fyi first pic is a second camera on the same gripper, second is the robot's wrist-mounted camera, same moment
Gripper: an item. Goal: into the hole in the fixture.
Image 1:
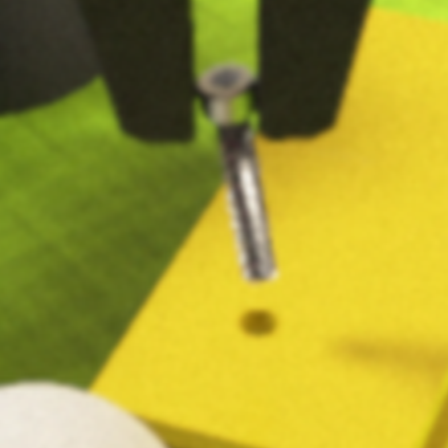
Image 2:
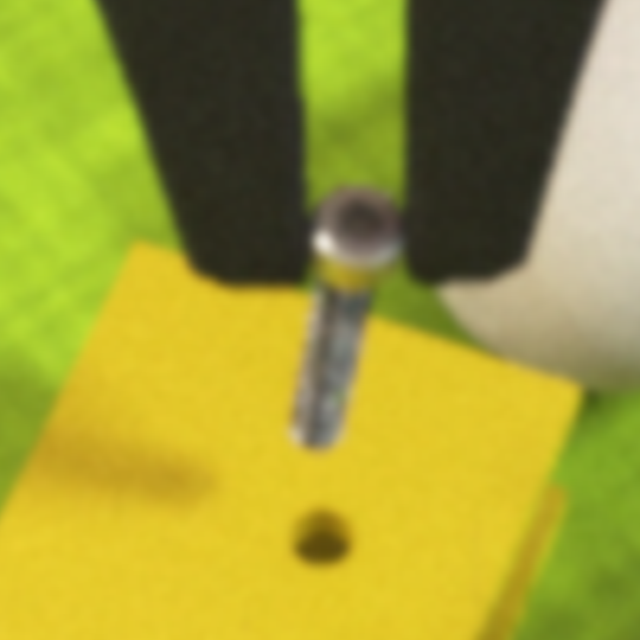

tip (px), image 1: [260, 273]
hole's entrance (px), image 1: [258, 322]
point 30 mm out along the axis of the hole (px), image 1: [257, 18]
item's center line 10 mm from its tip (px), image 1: [242, 176]
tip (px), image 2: [315, 429]
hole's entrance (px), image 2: [321, 537]
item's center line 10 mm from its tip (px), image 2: [337, 326]
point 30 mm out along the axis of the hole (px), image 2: [305, 218]
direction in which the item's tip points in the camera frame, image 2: [-0.12, 0.33, 0.94]
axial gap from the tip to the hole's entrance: 8 mm
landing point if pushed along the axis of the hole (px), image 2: [319, 499]
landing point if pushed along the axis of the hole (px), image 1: [260, 341]
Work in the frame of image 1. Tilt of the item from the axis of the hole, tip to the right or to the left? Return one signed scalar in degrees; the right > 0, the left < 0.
8
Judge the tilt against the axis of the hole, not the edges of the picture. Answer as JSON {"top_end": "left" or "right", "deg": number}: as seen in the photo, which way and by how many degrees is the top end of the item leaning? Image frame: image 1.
{"top_end": "left", "deg": 8}
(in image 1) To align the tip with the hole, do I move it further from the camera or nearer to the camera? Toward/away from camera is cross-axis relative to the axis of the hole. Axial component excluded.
further
